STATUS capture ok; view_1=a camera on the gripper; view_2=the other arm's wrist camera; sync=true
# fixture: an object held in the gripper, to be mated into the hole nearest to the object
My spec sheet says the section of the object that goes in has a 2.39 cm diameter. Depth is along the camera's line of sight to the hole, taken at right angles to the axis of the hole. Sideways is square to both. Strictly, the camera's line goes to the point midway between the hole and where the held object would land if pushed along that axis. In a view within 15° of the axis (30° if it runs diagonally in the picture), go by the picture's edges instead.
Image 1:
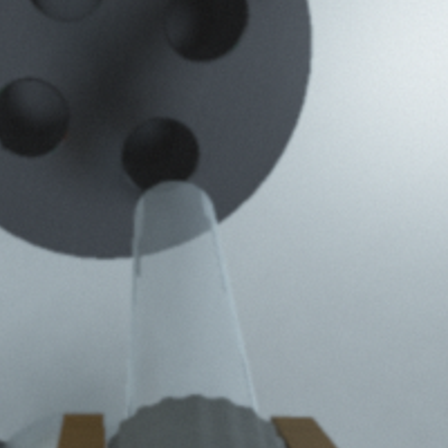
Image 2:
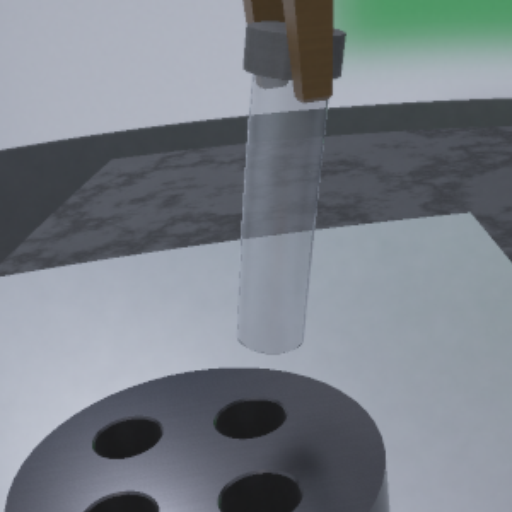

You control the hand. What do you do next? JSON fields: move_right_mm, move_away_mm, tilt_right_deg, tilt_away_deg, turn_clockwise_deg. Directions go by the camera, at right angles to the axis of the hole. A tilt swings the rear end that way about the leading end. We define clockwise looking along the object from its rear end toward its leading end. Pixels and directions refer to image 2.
{"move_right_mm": -11.6, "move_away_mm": -4.1, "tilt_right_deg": -11, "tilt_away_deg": 4, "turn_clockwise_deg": 0}

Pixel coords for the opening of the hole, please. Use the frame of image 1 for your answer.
(160, 157)

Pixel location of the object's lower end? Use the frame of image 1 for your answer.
(174, 215)

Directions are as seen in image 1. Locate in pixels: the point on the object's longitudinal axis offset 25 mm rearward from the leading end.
(177, 256)

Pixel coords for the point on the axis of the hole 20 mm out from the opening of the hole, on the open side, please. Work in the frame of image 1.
(169, 170)

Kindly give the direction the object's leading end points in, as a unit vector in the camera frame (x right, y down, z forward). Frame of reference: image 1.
[0.09, -0.49, 0.87]

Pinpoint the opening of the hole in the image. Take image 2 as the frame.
(250, 417)

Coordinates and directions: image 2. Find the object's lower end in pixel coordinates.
(270, 338)

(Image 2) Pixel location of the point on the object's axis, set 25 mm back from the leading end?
(274, 273)

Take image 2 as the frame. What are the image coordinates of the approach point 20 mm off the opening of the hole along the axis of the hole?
(241, 369)

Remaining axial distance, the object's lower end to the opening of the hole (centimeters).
2.84 cm

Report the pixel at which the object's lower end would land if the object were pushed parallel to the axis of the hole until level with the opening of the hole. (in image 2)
(280, 405)

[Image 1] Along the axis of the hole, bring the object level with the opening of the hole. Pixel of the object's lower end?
(161, 192)

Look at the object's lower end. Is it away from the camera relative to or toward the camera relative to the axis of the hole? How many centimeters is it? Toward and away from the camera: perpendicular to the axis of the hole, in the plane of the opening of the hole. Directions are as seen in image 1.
away, 1.08 cm
